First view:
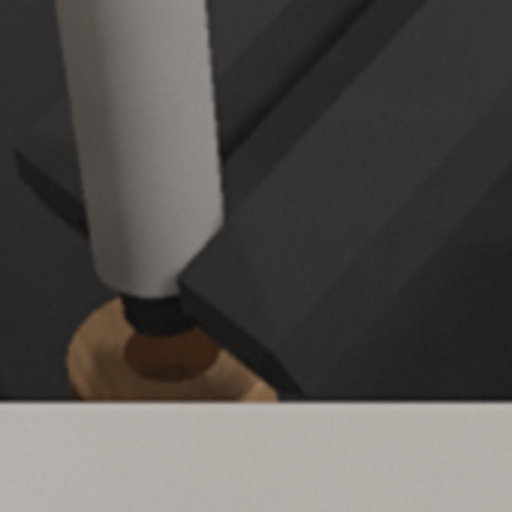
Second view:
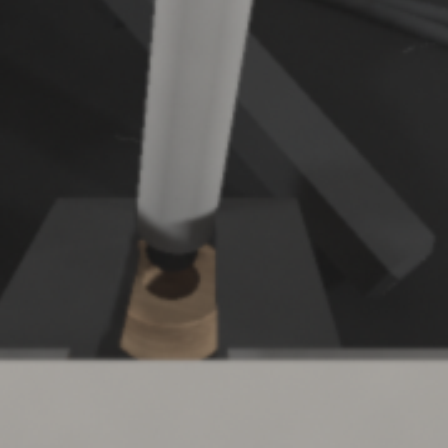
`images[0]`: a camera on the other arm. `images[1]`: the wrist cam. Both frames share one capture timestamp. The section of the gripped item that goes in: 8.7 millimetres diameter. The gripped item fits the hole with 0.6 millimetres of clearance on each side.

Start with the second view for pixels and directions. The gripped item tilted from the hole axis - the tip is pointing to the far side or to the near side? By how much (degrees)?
near side, 0.1°
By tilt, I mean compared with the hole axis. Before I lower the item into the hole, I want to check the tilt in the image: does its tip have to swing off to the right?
Yes
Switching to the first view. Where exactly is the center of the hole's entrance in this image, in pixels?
x=172, y=349
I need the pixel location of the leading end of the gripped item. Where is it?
x=166, y=311
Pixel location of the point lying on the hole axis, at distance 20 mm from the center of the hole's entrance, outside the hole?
x=161, y=191
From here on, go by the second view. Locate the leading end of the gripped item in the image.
x=171, y=253
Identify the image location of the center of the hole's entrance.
x=171, y=278
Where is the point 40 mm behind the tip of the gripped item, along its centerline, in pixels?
x=196, y=57
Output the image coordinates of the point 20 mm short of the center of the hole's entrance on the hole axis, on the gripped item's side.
x=175, y=192
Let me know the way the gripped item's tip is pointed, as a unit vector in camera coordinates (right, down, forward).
[-0.12, 0.70, 0.70]
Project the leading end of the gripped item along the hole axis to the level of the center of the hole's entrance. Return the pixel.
x=170, y=275
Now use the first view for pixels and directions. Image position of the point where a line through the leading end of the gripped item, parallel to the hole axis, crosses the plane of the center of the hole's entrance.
x=169, y=351
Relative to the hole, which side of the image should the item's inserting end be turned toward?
Left
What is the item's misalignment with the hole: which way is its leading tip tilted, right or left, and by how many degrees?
Right, 2.0 degrees
